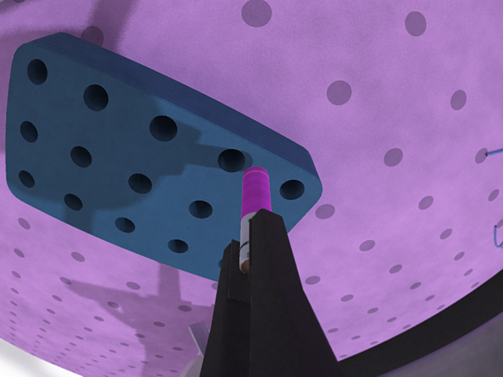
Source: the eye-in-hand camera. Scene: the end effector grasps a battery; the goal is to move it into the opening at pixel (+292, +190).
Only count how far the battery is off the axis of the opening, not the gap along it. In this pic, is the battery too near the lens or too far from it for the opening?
Too near

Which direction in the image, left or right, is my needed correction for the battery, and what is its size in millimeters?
Right, 15 mm

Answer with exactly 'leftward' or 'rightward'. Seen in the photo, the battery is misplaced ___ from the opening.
leftward

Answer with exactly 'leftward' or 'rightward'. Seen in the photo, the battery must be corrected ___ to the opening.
rightward

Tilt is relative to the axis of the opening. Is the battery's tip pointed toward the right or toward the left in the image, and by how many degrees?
Toward the right, 2.1°

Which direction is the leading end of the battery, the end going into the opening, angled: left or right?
right
